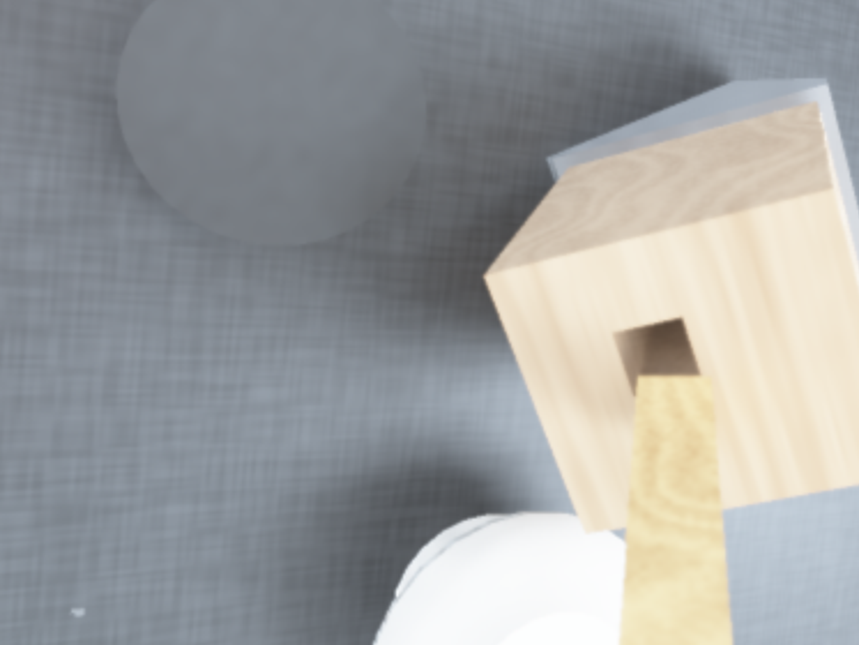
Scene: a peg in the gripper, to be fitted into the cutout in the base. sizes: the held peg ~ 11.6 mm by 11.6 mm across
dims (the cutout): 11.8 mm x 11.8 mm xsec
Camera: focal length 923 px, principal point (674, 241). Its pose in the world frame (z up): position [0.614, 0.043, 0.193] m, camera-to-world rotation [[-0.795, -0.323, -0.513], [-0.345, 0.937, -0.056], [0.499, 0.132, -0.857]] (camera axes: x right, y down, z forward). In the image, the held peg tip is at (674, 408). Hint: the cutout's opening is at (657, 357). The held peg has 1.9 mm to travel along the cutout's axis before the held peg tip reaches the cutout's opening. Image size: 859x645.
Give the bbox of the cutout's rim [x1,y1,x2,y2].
[611, 316, 703, 396]

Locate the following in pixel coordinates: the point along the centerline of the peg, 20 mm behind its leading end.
(674, 482)

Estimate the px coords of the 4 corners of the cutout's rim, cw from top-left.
(611, 332), (682, 316), (703, 381), (633, 396)

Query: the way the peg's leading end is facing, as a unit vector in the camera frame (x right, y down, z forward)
[0.00, -0.34, 0.94]

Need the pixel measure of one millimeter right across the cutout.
6.3

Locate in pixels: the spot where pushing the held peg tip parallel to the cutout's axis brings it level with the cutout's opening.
(676, 402)

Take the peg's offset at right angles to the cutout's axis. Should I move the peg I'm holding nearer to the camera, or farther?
I should move it nearer.

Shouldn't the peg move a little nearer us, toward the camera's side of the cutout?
Yes

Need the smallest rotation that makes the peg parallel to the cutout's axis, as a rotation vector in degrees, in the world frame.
[-3, 5, -1]

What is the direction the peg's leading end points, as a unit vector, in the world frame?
[-0.37, -0.37, -0.85]

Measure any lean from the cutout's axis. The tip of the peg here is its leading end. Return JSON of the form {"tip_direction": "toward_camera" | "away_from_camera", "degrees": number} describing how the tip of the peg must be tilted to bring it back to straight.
{"tip_direction": "toward_camera", "degrees": 2}

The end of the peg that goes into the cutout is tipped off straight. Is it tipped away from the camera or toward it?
away

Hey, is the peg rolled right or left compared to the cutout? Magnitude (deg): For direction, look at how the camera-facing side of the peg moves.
Right, 17°

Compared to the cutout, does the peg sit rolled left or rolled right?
Right

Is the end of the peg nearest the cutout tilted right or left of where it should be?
left

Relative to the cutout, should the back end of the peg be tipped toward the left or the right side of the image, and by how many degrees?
Toward the left side, 6 degrees

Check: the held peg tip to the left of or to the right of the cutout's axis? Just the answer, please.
Right

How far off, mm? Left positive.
-4.5 mm
